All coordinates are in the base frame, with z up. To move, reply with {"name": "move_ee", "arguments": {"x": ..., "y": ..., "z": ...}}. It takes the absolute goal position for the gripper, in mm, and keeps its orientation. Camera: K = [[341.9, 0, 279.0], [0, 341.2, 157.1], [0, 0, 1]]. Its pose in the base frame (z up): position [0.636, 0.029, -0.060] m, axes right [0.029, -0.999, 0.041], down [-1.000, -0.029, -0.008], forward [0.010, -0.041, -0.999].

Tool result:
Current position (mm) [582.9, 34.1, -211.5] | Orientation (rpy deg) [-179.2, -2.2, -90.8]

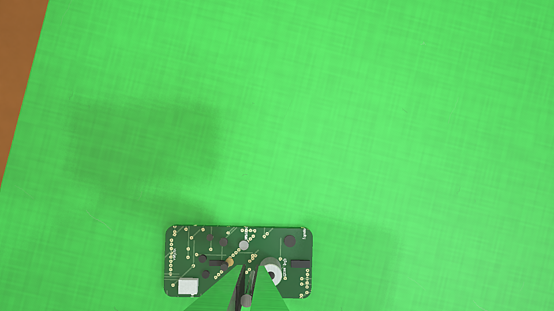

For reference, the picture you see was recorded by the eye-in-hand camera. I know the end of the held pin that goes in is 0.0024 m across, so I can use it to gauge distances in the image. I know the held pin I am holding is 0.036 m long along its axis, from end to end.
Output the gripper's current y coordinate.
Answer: 34.1 mm
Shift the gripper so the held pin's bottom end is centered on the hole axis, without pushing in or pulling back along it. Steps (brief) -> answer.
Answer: Now at [582.9, 34.1, -211.5]
Move by [-4.1, -8.7, 0.0]
x: 582.9 - 4.1 = 578.8
y: 34.1 - 8.7 = 25.4
z: -211.5 + 0.0 = -211.5
Answer: {"name": "move_ee", "arguments": {"x": 578.8, "y": 25.4, "z": -211.5}}
